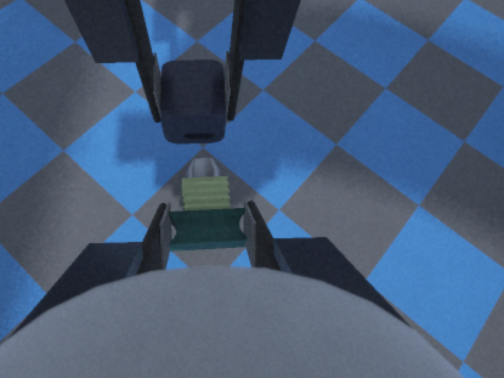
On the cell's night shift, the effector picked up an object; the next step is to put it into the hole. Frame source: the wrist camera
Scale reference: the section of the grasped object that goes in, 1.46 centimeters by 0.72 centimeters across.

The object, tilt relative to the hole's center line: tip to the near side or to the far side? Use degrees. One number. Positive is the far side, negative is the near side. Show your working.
If it were straight, the object would be seen about 70° from end-on
It's seen about 71° from end-on
Its rear end leans 71 - 70 = 1° to the far side, so its tip points to the near side
Answer: -1
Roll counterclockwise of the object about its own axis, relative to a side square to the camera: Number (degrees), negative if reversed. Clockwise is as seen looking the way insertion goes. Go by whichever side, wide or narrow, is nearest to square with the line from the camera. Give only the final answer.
-4
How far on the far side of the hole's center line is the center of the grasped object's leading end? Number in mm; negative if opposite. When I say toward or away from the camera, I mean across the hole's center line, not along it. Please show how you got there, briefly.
Tip at [202, 160], hole at [199, 137]
Gap along the axis ≈ 16.3 mm
Pushed straight in, it lands at [201, 125]
Its miss has a component of 11.0 px to the near side
Scale that way ≈ 0.88 px/mm
Offset = 11.0 / 0.88 = 12.5 mm
Answer: -12.5
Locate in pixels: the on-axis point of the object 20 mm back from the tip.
[205, 204]
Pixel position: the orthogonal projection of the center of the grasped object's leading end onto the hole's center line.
[199, 169]
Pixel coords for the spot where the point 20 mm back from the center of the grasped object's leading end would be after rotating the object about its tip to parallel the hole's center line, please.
[203, 204]
